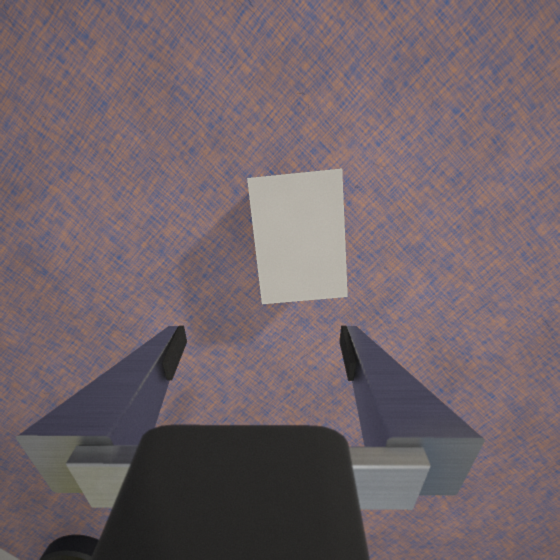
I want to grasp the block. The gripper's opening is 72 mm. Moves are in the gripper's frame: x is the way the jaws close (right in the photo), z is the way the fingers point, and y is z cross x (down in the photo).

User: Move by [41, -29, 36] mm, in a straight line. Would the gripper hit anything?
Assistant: No
